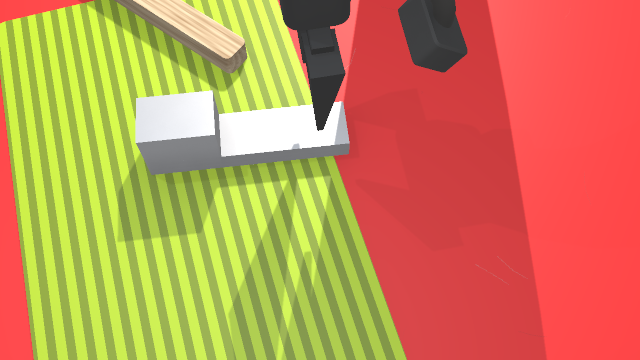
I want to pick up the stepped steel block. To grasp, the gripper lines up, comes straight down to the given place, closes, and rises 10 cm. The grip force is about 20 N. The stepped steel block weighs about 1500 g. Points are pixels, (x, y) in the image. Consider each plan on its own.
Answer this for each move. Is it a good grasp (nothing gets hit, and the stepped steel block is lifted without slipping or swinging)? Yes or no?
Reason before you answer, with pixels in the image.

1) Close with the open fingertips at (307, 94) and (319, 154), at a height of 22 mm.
Way in: clear.
Between the pads: nothing. They close 4 mm short of it.
Answer: No

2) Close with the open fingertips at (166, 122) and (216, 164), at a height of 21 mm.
Way in: a finger hits the stepped steel block at (157, 97).
Answer: No
